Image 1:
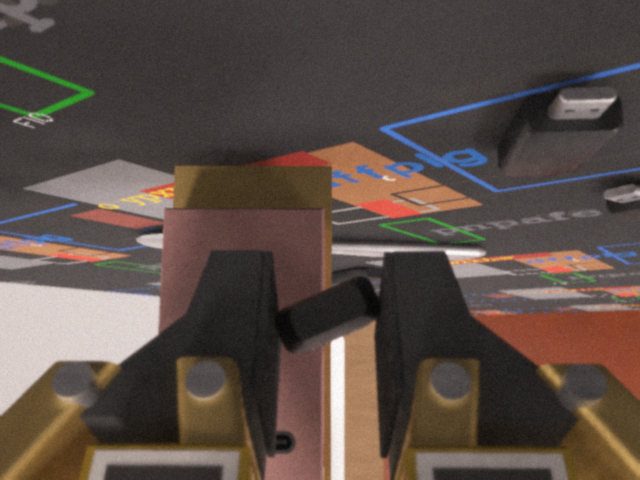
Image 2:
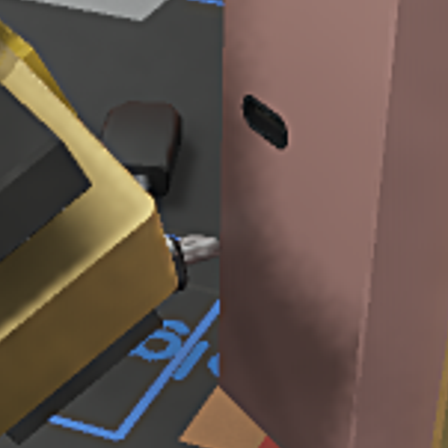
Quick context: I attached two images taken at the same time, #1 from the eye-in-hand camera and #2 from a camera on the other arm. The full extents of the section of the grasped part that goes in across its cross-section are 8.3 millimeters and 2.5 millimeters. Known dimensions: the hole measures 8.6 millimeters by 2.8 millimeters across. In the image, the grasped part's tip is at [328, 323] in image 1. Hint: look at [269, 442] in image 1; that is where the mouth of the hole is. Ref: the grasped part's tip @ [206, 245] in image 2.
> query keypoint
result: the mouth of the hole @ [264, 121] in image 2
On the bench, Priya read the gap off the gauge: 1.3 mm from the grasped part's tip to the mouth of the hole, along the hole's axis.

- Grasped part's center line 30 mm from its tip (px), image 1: [328, 314]
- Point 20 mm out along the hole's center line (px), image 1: [257, 460]
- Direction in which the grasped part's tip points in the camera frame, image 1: [0.01, 0.18, 0.98]
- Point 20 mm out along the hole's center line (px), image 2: [113, 161]
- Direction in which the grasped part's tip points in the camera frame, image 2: [0.85, -0.33, 0.40]
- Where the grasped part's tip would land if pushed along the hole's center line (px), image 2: [215, 243]
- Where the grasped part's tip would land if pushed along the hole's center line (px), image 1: [328, 324]
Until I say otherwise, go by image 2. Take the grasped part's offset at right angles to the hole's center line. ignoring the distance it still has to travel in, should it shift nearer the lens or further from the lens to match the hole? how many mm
nearer the lens, 21.1 mm
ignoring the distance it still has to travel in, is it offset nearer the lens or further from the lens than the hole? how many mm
further from the lens, 21.1 mm
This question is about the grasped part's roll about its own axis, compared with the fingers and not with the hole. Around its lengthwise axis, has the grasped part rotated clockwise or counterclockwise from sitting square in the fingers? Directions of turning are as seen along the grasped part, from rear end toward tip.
Counterclockwise
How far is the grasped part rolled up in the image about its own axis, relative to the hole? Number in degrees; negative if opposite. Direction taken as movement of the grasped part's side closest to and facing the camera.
23.9
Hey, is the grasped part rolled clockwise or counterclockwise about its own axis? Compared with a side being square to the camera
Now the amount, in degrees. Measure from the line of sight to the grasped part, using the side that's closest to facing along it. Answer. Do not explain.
Clockwise, 11.0°
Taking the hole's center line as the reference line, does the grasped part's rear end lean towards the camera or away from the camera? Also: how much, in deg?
0.0°
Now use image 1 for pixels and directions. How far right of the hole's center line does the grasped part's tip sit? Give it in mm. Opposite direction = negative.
11.1
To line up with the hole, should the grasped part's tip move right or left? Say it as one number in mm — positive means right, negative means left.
-11.1
